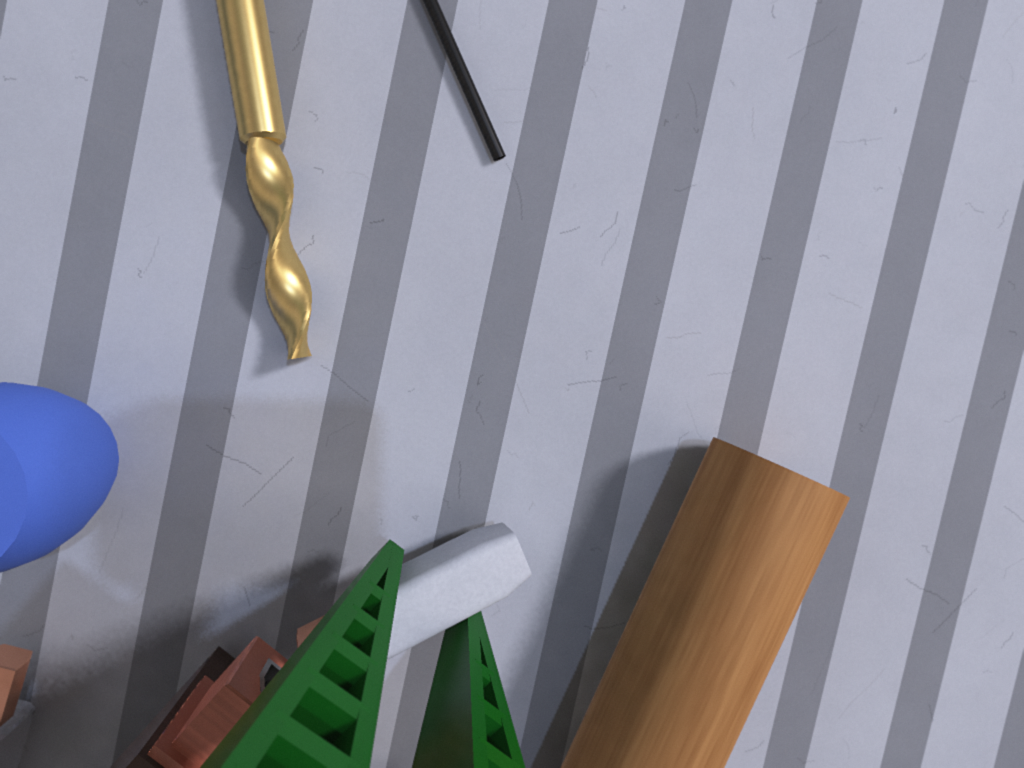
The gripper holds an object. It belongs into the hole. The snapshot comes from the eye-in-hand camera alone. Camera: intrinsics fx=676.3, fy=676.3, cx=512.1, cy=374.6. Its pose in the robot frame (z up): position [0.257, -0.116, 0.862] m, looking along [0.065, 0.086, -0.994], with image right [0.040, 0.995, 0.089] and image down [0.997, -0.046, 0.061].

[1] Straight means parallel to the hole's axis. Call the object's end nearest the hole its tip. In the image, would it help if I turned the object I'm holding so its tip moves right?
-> Yes
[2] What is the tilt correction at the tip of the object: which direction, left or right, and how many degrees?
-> Right, 22.9°
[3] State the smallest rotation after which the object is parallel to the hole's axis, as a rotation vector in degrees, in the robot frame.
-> [8, 8, 25]
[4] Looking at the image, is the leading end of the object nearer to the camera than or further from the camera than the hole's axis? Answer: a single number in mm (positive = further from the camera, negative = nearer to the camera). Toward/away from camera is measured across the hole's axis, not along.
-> 5.5
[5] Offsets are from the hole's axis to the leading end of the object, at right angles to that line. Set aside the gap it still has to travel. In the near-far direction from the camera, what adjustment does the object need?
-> Move it nearer the camera.
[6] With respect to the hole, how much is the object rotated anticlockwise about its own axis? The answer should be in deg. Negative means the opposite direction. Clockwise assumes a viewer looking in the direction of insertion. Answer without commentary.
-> 4.9
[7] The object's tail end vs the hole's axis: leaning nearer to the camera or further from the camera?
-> further
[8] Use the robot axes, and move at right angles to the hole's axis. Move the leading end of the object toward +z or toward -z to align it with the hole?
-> +z
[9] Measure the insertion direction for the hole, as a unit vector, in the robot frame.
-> [0.72, -0.70, 0.00]
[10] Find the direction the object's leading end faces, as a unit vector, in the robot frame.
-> [0.34, -0.92, 0.19]
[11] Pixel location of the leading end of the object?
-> (304,656)
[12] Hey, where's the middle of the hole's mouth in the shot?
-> (284,690)
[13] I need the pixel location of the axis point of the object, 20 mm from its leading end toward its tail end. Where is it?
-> (407,604)
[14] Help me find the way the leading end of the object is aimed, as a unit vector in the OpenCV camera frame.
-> [-0.89, 0.39, -0.24]
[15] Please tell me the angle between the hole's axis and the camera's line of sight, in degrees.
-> 61.1
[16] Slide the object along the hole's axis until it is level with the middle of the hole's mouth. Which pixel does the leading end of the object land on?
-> (290,672)
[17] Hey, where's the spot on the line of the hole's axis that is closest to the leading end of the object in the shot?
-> (299,673)
